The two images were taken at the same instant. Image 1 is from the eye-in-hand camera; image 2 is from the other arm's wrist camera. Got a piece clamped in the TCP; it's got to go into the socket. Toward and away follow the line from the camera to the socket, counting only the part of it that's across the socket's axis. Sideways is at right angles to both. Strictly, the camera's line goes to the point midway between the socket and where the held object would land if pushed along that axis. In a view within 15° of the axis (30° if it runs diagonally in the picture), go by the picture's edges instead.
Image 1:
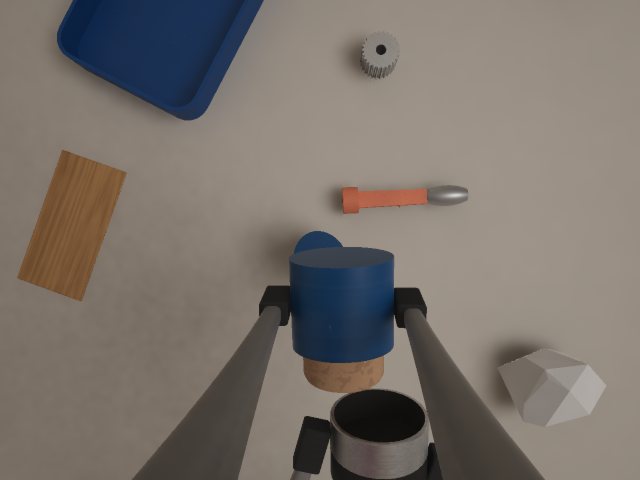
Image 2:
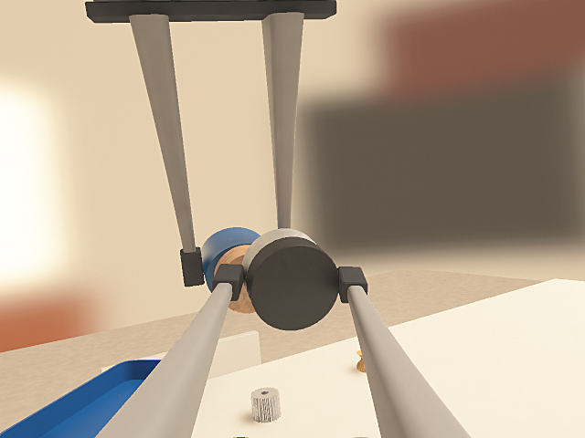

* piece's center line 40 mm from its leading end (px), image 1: (341, 271)
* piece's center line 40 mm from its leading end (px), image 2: (236, 257)
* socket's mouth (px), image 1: (379, 413)
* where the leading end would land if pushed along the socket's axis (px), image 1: (343, 398)

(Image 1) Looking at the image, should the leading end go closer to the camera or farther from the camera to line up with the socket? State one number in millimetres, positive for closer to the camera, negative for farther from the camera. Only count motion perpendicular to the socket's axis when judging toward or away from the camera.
9.4

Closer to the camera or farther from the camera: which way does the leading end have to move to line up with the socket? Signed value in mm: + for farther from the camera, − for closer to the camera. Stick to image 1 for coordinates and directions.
-9.4
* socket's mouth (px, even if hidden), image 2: (281, 267)
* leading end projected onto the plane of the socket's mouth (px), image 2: (254, 293)
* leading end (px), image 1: (343, 373)
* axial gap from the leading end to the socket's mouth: 10.5 mm
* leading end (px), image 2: (250, 283)
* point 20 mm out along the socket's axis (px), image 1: (379, 363)
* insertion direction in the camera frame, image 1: [0.01, 0.97, 0.24]

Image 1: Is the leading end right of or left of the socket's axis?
left

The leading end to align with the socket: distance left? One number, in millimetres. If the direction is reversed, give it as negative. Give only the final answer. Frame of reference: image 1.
-13.2
